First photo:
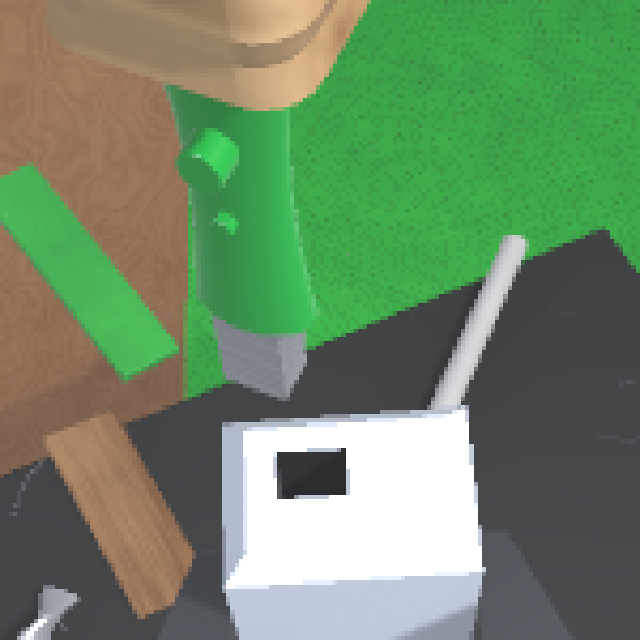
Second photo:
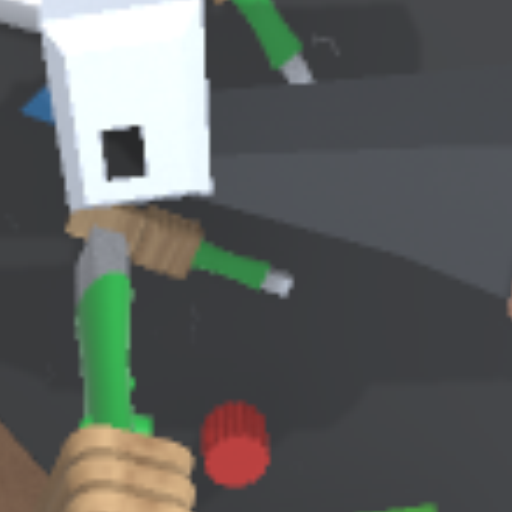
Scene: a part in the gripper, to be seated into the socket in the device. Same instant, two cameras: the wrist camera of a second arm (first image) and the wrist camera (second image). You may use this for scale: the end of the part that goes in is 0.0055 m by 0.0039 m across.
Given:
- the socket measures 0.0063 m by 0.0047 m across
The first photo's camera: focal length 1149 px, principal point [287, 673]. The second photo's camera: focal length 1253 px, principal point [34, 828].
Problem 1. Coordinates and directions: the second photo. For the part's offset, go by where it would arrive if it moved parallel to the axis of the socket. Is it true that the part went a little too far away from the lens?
Yes

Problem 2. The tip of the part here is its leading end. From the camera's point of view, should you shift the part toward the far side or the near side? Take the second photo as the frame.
The near side

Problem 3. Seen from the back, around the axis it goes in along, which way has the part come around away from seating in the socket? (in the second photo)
Clockwise

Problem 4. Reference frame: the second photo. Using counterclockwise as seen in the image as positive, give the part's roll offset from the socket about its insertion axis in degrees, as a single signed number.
-28

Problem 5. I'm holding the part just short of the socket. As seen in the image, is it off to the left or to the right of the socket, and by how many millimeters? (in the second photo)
To the left, 2.7 mm
